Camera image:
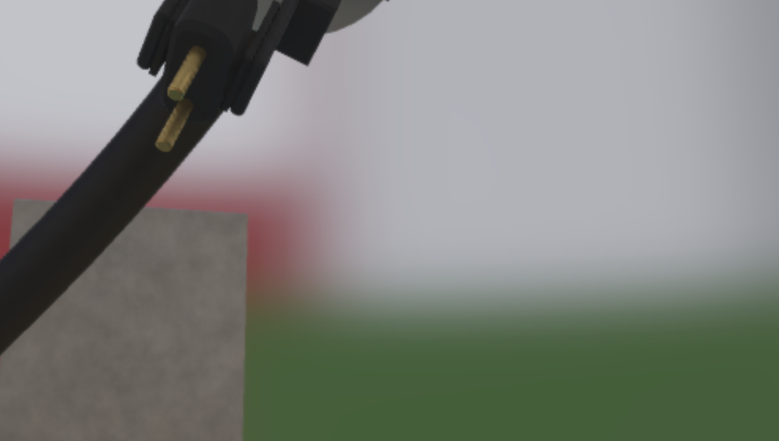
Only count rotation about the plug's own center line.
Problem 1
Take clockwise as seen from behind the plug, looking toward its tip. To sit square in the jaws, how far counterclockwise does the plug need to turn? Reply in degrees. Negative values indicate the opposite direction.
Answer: 7.1
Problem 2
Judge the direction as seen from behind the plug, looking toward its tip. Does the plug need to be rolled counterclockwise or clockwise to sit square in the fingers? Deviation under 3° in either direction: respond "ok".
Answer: Counterclockwise
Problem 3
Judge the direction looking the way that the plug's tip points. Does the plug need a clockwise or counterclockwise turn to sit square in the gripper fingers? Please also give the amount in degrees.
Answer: Counterclockwise, 7.1°
